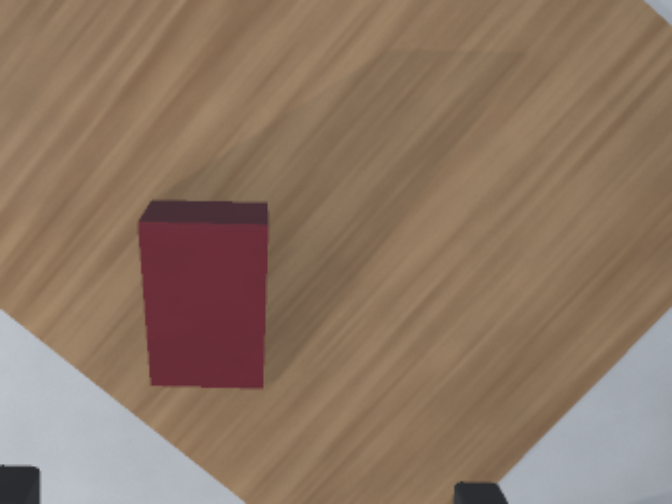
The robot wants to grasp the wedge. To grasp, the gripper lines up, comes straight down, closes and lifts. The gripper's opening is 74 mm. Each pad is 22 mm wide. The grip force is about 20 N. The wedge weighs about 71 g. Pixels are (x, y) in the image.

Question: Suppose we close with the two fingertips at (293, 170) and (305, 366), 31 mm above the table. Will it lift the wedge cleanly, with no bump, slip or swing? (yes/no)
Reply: no
